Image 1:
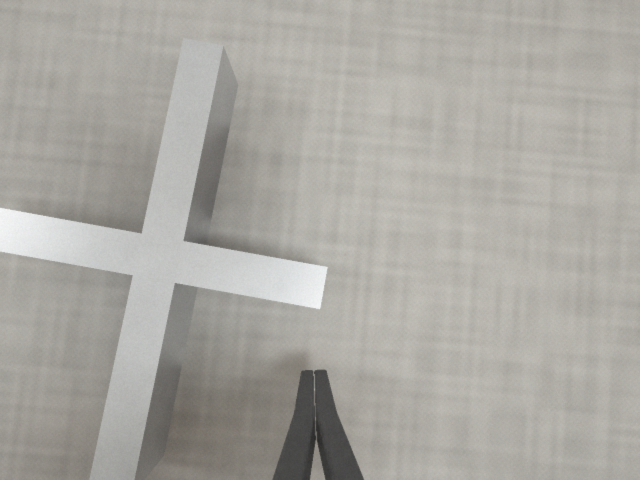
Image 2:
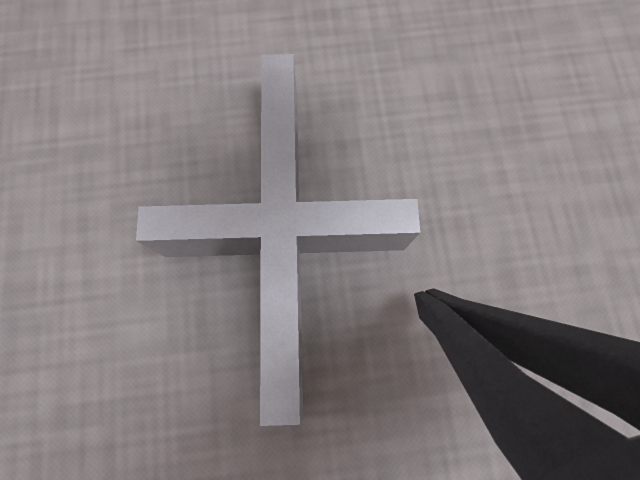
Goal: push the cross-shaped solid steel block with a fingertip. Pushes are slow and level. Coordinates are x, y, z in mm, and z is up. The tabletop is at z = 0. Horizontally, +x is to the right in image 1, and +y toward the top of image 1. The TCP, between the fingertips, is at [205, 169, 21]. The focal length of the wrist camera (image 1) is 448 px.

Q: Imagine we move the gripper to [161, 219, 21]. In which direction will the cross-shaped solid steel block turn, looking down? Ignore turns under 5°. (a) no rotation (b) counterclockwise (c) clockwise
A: b

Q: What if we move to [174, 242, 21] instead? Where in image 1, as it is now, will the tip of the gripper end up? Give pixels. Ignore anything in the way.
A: [230, 178]
